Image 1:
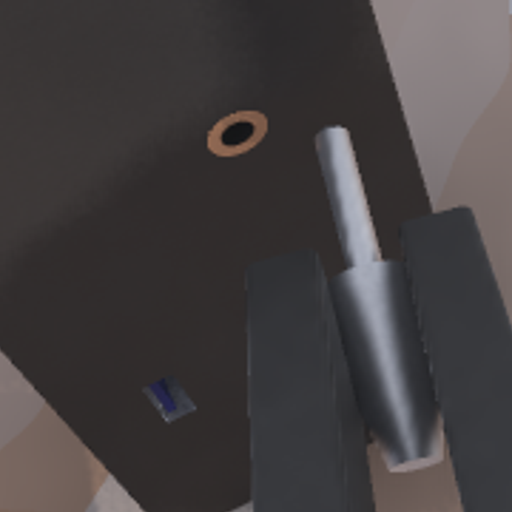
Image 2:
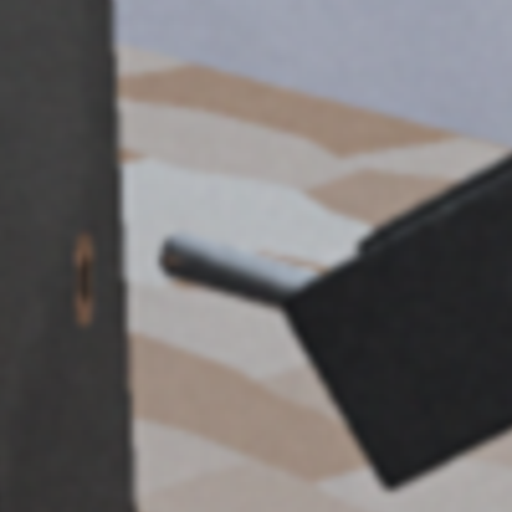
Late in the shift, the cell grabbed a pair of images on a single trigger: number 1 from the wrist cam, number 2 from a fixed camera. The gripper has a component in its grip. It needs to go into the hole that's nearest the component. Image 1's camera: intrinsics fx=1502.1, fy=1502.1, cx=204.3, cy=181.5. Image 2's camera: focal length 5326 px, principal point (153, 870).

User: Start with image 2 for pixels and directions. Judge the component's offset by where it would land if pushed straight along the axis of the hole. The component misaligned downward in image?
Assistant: No

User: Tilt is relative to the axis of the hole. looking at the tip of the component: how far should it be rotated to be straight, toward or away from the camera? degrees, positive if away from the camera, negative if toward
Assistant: -8°

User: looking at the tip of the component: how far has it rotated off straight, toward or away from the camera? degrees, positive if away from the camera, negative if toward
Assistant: +8°

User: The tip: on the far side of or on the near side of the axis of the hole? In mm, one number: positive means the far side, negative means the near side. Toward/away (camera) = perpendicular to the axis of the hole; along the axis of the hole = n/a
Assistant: +9.3

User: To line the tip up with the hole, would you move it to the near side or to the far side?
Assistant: Near side
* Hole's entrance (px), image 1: (237, 133)
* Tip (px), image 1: (329, 130)
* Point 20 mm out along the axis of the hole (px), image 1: (303, 264)
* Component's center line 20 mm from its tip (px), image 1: (372, 293)
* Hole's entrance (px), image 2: (84, 279)
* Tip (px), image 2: (166, 251)
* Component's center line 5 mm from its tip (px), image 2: (222, 268)
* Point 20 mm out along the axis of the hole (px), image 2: (331, 280)
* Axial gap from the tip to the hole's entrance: 5.1 mm
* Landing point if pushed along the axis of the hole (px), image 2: (104, 251)
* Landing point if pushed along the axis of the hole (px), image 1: (312, 99)
